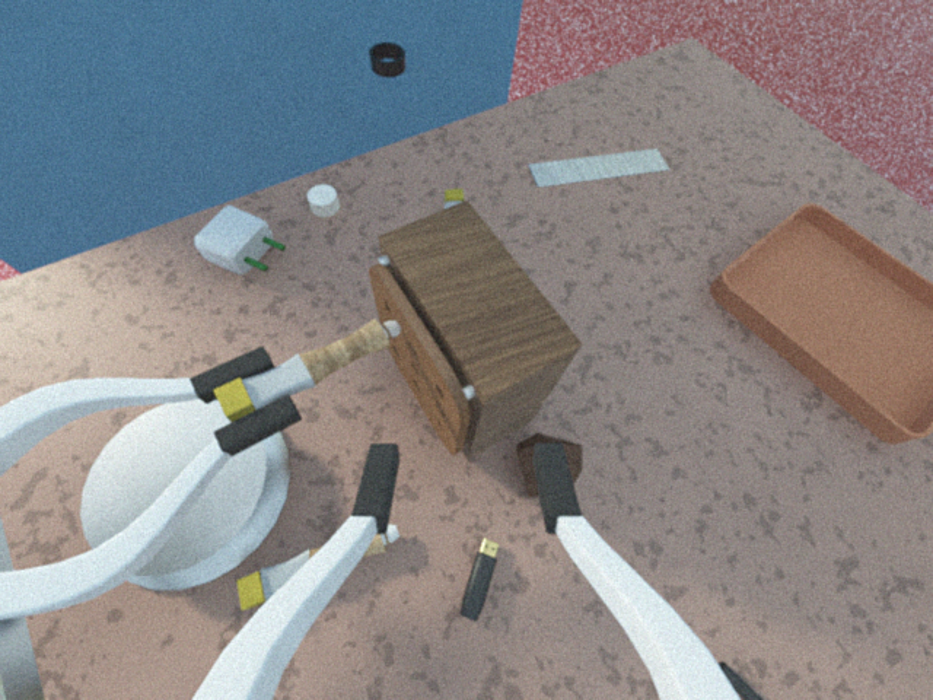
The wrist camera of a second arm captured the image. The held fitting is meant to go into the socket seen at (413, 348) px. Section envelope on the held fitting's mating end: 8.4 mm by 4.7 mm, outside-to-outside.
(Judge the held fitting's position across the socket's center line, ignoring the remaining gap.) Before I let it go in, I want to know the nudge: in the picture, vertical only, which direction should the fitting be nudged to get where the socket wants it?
Down

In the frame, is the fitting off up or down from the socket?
up

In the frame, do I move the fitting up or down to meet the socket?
down

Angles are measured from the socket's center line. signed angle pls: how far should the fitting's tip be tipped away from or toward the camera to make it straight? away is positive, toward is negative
-4°

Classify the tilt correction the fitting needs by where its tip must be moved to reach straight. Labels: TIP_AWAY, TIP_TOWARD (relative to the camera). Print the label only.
TIP_TOWARD
